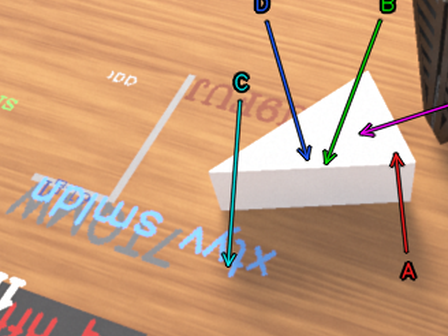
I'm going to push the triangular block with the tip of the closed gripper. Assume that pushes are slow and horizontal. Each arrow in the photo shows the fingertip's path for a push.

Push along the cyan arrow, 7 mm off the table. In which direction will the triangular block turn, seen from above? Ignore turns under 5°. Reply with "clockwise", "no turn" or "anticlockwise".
anticlockwise
